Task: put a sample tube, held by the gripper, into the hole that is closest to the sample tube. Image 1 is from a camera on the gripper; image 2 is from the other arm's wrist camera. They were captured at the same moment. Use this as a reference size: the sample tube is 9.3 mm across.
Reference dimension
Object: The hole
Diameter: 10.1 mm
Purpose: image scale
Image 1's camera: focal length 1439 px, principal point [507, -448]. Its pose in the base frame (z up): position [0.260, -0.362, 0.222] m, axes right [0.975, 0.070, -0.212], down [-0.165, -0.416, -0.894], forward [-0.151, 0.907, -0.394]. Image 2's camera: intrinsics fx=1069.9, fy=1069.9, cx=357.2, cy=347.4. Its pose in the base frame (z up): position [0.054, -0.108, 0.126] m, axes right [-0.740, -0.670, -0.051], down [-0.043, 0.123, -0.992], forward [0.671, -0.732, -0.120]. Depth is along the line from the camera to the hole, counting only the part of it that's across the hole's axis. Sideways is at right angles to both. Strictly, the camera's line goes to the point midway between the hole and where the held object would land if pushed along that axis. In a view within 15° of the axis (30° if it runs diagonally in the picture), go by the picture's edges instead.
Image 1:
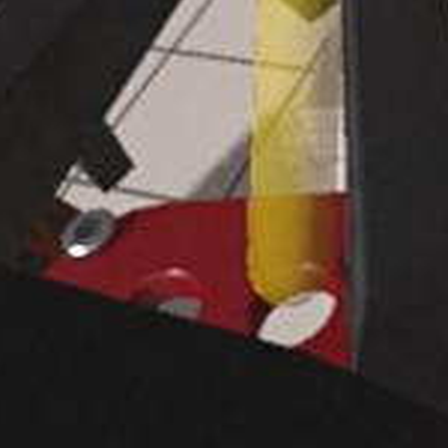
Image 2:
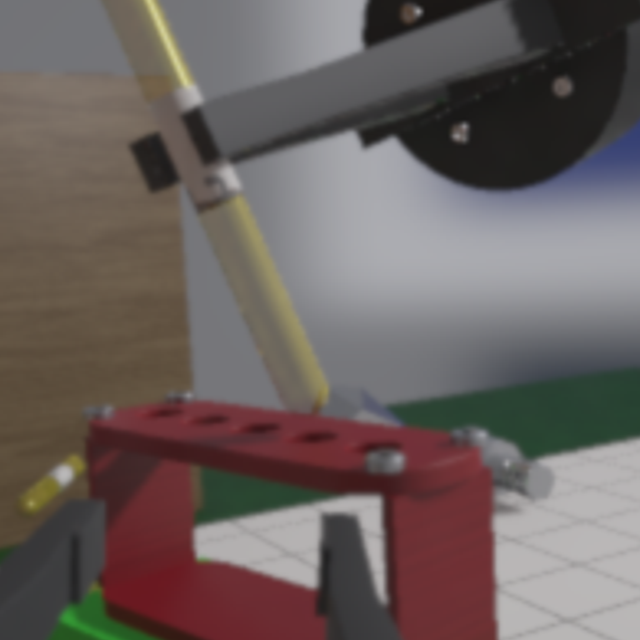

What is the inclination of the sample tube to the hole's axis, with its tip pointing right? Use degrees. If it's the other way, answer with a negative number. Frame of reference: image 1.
-20

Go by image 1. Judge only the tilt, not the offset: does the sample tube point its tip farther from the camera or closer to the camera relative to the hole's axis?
closer

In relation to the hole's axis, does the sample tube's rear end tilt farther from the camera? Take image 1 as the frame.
yes

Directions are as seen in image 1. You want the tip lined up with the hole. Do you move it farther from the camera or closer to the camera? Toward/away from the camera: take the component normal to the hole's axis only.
farther

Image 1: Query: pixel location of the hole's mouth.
[291, 304]

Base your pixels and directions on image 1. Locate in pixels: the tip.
[289, 295]

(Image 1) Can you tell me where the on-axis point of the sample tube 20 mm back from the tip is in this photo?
[295, 133]

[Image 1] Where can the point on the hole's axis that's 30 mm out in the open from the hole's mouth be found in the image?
[214, 110]

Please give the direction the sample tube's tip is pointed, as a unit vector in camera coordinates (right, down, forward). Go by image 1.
[-0.06, 0.98, 0.18]

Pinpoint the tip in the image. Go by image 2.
[313, 413]

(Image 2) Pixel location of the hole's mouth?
[311, 437]

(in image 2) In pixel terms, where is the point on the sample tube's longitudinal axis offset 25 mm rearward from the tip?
[260, 294]

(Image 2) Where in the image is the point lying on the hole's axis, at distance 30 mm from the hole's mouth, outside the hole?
[302, 279]

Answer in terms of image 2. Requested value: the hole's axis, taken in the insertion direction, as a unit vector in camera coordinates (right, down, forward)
[0.05, 0.99, 0.12]

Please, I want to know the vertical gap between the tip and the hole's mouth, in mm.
4.1

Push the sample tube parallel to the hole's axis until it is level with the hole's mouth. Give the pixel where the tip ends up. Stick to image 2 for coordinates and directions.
[314, 434]

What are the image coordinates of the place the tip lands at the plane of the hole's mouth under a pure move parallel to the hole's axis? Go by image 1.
[299, 320]
